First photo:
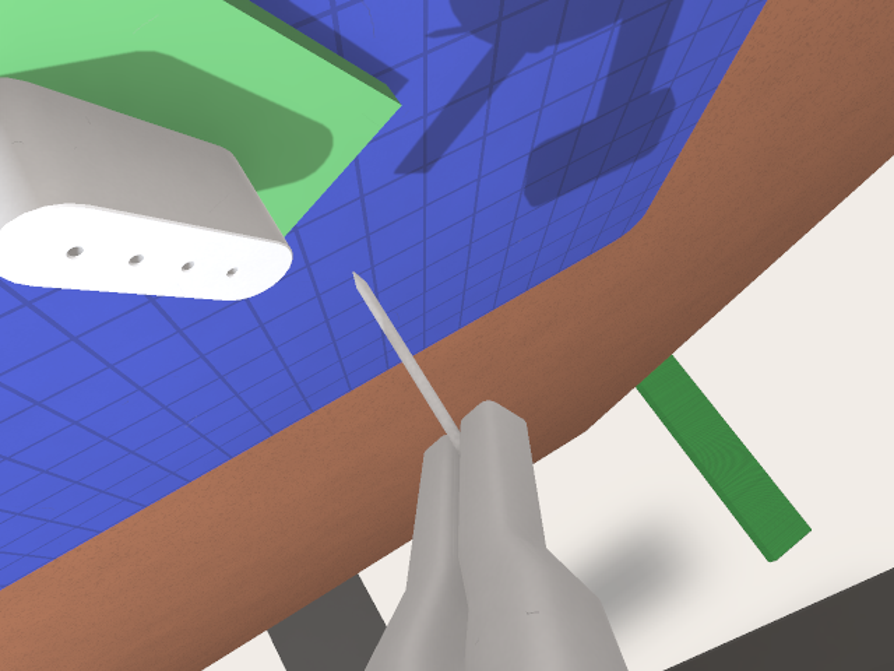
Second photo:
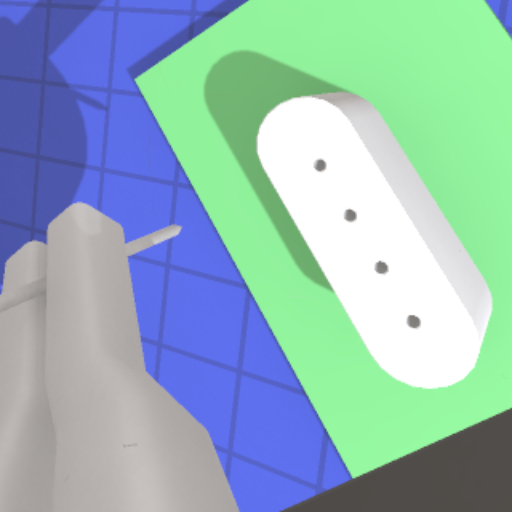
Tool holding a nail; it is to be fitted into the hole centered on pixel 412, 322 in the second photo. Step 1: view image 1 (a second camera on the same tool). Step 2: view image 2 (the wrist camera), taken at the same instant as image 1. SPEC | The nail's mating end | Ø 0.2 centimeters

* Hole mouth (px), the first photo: (76, 252)
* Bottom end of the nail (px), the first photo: (353, 272)
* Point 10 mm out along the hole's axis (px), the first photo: (99, 301)
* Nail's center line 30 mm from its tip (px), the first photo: (439, 410)
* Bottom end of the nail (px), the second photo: (181, 227)
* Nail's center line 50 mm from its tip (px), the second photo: (24, 293)
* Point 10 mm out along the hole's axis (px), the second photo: (402, 338)
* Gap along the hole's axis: 18.9 mm
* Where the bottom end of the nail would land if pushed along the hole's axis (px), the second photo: (219, 210)
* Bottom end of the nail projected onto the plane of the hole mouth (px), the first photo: (304, 196)
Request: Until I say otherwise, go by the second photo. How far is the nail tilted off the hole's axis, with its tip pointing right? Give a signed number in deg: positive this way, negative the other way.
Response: -1
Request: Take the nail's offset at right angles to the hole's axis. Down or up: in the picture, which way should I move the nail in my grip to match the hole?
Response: down
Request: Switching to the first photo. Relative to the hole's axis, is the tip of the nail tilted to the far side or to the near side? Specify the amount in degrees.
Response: Near side, 1°
